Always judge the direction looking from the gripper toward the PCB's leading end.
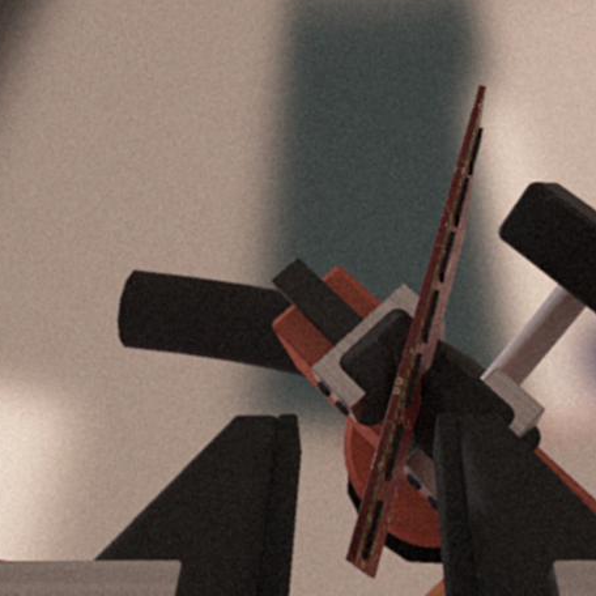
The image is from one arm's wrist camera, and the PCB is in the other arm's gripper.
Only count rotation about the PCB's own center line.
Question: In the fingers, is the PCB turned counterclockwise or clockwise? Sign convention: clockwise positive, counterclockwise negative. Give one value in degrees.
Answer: 30
